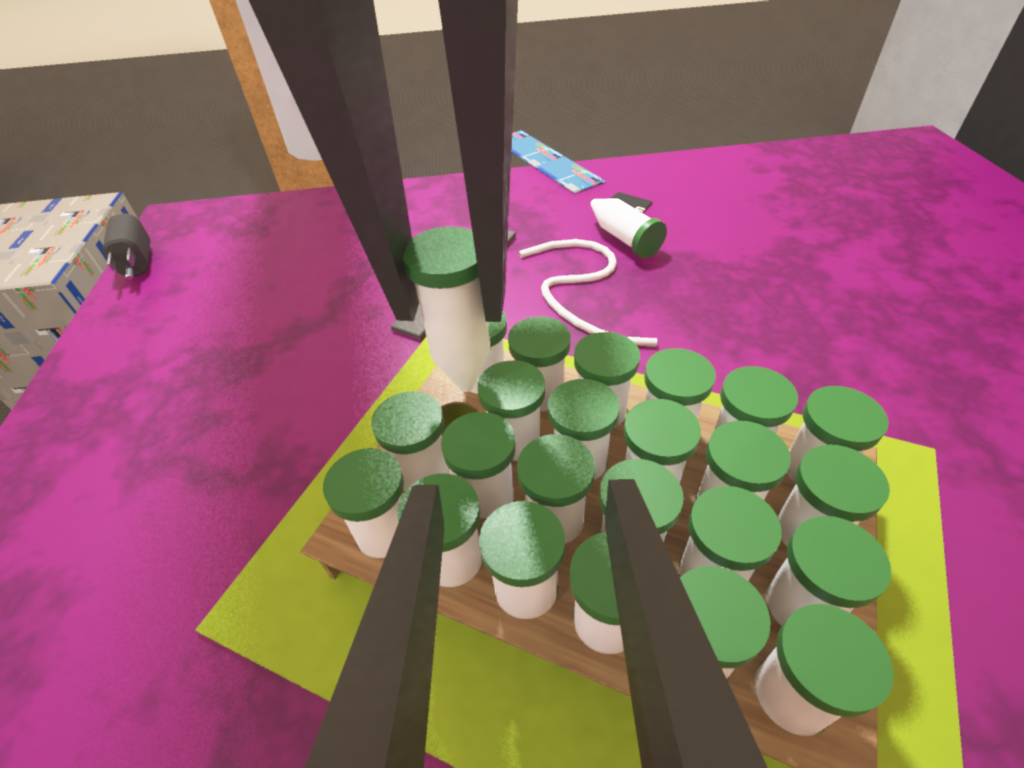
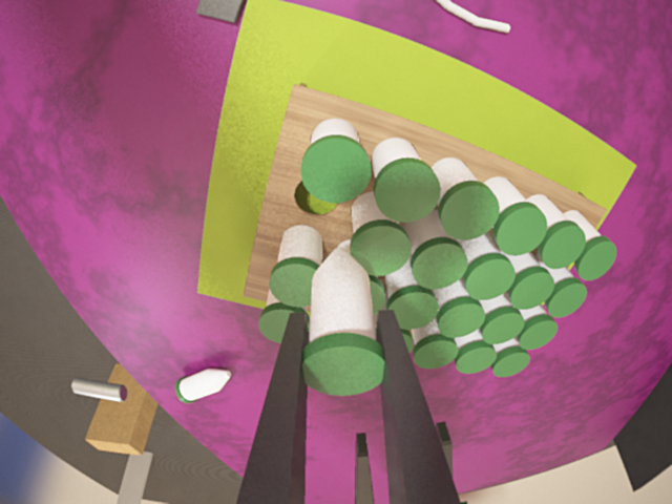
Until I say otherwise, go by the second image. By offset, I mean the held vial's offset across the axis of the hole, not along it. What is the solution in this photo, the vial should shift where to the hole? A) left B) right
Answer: A

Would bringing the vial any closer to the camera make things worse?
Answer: No

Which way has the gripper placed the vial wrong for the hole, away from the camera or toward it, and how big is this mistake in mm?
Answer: Away from the camera, 10.3 mm.
